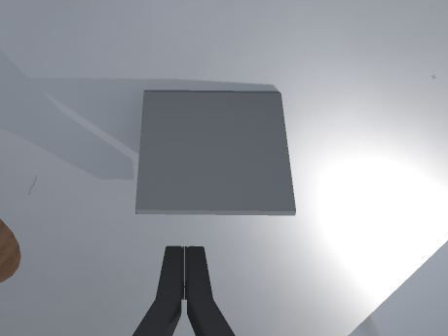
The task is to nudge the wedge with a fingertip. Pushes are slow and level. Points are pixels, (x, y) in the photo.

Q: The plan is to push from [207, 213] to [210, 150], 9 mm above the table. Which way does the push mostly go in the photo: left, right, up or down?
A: up

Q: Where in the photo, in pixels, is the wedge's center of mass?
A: [211, 151]

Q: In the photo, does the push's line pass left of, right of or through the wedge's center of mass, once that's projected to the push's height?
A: Through it

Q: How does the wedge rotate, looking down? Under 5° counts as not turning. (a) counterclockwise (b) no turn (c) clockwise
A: b
